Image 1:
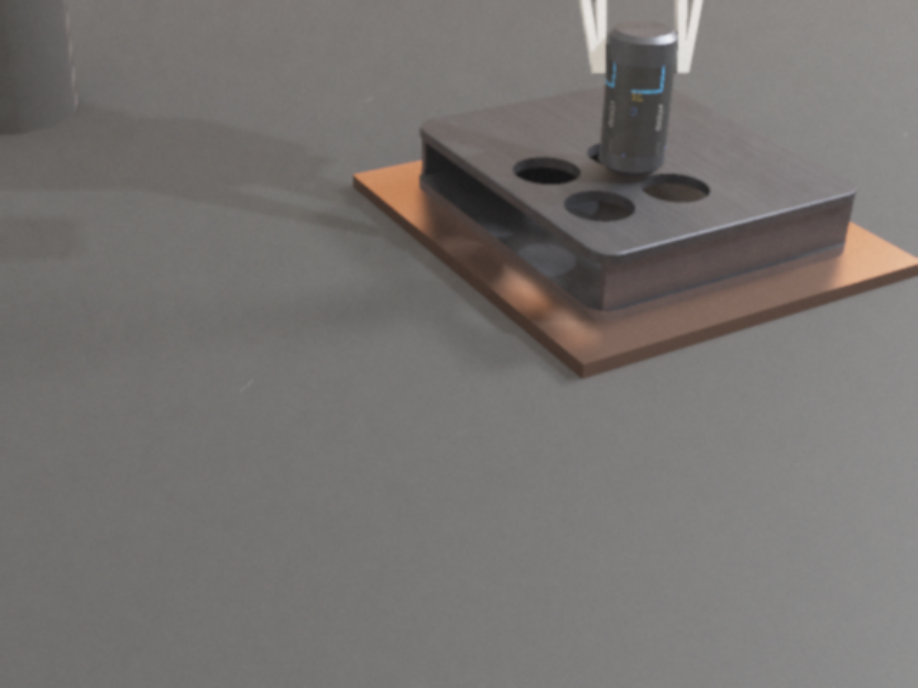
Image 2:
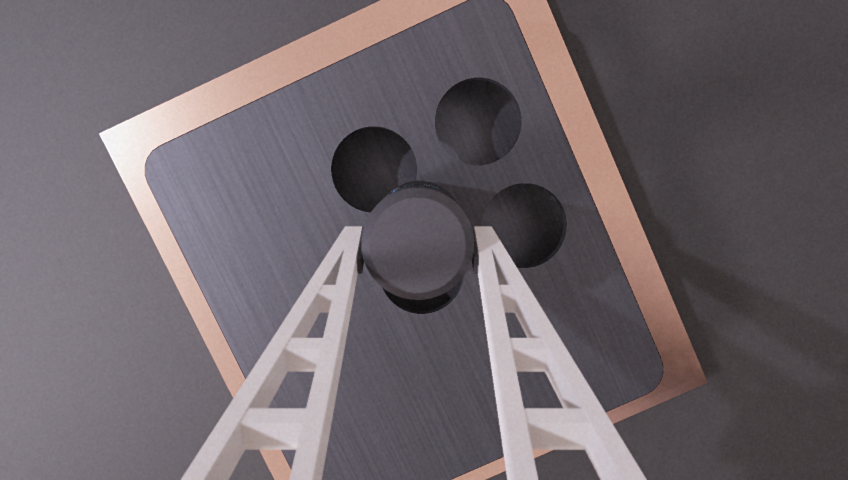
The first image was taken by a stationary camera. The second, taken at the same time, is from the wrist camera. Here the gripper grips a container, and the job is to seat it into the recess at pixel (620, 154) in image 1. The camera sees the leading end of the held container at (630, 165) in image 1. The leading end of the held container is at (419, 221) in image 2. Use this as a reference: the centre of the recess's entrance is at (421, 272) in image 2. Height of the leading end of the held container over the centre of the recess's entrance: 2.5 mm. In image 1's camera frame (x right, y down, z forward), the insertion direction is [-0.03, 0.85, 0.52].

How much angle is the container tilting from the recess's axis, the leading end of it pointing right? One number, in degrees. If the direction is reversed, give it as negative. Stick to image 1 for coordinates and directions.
+0.3

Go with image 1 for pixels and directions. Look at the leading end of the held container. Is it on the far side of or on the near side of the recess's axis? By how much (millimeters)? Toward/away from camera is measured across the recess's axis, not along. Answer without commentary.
Near side, 15.2 mm

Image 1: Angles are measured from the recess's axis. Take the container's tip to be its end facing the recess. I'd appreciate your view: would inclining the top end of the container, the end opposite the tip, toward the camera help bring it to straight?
Yes

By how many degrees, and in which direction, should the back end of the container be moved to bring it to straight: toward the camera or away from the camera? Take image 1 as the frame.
1.6°, toward the camera

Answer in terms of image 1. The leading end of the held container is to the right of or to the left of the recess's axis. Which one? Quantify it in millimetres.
Right, 4.5 mm

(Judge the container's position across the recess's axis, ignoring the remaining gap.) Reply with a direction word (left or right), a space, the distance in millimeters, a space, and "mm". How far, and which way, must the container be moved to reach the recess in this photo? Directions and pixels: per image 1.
left 4.5 mm
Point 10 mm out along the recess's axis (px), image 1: (622, 130)
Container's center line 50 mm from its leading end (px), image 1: (643, 35)
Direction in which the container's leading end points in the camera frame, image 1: [-0.03, 0.87, 0.50]
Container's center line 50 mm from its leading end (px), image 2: (417, 244)
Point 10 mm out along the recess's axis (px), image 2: (421, 277)
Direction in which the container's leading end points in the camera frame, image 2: [0.00, -0.13, 0.99]
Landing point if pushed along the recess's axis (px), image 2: (419, 220)
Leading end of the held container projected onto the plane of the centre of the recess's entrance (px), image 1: (630, 171)

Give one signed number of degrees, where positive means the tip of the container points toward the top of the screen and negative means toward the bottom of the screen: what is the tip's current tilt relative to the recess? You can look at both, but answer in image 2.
1.6

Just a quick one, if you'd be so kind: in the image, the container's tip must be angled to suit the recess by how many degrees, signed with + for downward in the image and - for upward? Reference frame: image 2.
+1.6°
